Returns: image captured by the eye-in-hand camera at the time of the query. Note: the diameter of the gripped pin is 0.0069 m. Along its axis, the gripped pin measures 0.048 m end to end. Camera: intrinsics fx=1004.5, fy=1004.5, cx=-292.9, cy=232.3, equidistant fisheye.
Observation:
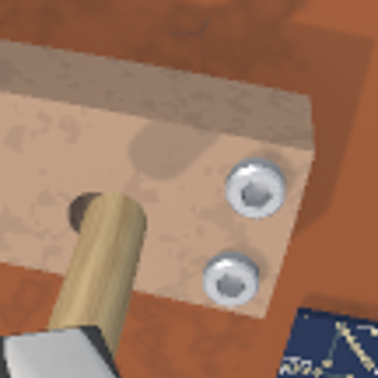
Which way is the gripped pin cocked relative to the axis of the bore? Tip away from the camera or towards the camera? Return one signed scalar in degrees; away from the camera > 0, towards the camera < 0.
3
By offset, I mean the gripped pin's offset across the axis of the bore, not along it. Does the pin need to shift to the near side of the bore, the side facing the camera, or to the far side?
far
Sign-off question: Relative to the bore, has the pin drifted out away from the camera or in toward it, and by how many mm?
In toward the camera, 5.3 mm
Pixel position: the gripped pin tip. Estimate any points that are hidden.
x=117, y=218
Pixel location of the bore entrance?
x=97, y=217
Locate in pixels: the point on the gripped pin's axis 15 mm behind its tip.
x=93, y=302
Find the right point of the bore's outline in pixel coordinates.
x=126, y=225
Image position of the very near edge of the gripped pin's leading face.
x=122, y=195
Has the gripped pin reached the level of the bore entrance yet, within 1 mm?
no
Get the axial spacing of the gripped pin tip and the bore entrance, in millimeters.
6.3 mm
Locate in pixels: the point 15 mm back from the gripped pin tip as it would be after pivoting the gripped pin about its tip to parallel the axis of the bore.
x=95, y=309
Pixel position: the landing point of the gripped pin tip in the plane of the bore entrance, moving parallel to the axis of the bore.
x=124, y=185
